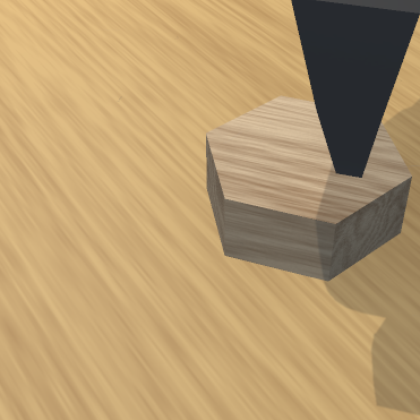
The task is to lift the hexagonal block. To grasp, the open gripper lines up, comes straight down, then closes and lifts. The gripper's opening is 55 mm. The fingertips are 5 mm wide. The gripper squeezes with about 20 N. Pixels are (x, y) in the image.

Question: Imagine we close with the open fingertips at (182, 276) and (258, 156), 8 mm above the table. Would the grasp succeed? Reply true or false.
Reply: false
